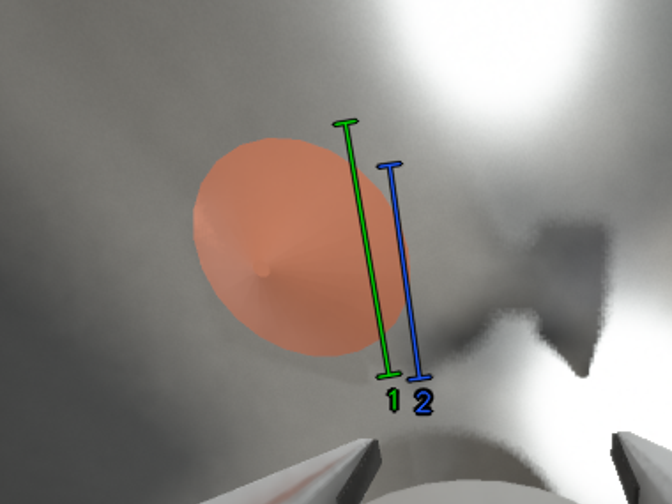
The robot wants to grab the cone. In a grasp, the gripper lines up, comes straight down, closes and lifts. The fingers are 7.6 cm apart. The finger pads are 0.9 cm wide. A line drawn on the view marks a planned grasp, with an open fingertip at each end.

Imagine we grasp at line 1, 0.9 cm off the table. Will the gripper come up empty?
Yes
